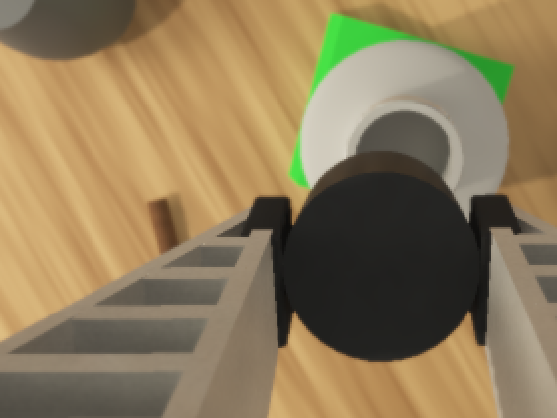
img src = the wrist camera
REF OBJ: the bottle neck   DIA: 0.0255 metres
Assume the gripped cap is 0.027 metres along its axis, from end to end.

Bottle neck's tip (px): [404, 160]
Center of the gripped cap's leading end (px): [380, 230]
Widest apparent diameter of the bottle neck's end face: 116 px
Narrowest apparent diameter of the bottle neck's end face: 114 px
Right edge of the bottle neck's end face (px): [462, 160]
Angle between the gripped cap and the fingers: 13 degrees
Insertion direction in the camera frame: [0.04, -0.19, 0.98]
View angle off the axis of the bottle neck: 8 degrees
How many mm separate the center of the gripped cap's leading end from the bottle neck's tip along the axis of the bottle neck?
Hard to tell from nearly end-on: probably 6 to 23 mm. A look from the side would help.
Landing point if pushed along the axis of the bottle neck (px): [383, 208]
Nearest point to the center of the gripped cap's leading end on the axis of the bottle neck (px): [404, 175]
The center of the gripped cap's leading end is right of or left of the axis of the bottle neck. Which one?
Left
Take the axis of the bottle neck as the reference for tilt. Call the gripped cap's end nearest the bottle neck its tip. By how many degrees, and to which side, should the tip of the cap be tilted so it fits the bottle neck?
2° to the right
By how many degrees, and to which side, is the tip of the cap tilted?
2° to the left
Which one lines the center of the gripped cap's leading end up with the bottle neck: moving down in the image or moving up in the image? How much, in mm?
Up, 10.5 mm
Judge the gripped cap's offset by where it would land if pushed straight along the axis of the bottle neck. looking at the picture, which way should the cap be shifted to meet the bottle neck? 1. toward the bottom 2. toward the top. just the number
2
